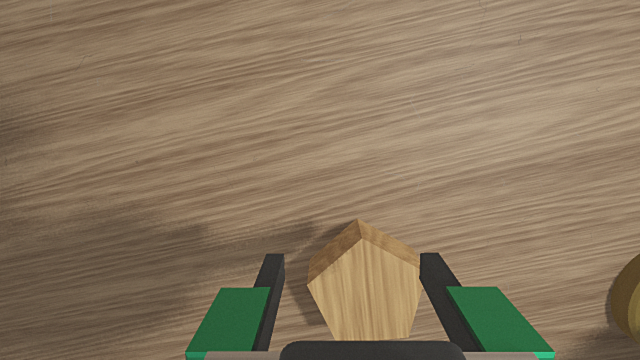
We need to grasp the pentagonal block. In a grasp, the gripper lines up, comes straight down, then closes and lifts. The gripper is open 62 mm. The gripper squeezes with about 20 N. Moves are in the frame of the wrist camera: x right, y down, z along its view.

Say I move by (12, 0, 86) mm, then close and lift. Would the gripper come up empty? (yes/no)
yes

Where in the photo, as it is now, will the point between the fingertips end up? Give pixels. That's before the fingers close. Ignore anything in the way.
(358, 237)

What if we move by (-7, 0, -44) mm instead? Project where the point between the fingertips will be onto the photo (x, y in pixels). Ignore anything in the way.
(342, 295)
